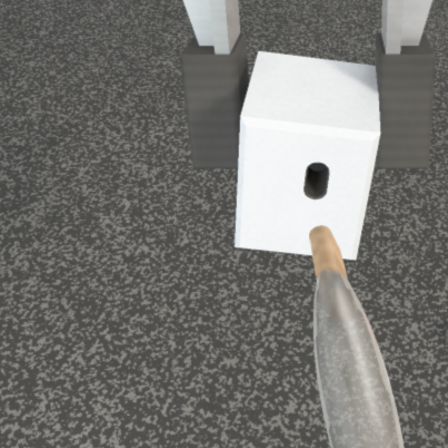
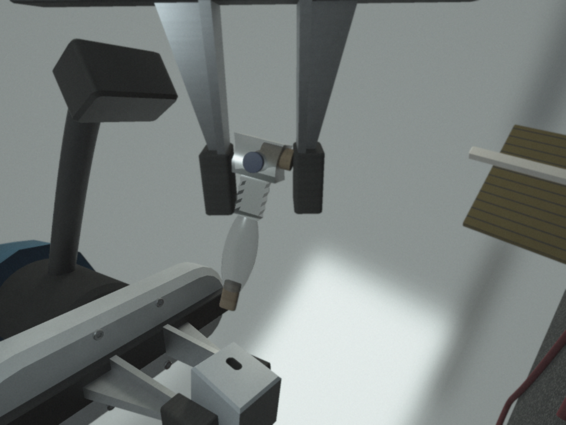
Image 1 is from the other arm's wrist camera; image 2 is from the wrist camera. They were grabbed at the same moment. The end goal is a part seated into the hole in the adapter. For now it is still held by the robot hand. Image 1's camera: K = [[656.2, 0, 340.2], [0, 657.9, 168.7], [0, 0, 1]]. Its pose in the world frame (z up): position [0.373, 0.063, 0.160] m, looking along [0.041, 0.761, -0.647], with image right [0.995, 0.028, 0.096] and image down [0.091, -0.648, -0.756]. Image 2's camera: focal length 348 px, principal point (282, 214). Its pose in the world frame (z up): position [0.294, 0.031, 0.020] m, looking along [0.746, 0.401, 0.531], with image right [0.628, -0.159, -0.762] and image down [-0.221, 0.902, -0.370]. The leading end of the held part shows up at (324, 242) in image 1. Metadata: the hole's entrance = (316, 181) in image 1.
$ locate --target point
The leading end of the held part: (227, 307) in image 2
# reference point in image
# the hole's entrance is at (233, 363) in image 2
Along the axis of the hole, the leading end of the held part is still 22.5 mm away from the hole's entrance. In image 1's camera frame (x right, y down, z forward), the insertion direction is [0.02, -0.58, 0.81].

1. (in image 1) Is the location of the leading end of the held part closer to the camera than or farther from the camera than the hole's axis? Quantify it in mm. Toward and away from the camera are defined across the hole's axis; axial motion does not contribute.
closer, 7 mm

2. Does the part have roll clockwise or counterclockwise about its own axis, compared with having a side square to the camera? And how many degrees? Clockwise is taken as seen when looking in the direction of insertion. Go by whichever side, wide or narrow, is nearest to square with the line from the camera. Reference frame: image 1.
counterclockwise, 12 degrees

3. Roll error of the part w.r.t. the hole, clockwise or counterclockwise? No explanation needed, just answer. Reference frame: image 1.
counterclockwise

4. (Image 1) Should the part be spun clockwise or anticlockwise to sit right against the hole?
clockwise

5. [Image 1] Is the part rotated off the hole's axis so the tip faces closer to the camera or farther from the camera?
closer

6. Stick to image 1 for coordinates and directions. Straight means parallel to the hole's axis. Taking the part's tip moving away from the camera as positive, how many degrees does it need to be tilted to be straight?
2°

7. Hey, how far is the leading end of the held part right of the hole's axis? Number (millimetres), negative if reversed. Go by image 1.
2

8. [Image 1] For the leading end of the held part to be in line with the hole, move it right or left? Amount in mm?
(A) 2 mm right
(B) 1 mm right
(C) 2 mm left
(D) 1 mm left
C

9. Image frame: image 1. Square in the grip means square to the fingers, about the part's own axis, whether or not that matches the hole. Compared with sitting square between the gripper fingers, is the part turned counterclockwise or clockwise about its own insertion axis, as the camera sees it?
Clockwise

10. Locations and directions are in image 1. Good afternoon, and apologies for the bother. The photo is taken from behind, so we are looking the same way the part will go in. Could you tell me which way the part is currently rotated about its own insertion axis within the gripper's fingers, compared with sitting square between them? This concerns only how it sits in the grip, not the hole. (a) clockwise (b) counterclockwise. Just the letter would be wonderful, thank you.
a

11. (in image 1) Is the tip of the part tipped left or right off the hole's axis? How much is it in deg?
left, 11 degrees

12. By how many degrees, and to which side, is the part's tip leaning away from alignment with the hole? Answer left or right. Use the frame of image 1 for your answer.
11 degrees, left
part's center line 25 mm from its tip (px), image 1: (360, 410)
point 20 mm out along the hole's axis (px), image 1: (309, 265)
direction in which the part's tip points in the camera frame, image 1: [-0.17, -0.61, 0.77]
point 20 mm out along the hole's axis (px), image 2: (236, 323)
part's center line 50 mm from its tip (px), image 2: (254, 185)
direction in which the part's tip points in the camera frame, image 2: [-0.23, 0.95, 0.22]
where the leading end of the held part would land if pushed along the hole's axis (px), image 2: (225, 352)
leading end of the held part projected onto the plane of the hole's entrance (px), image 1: (330, 147)
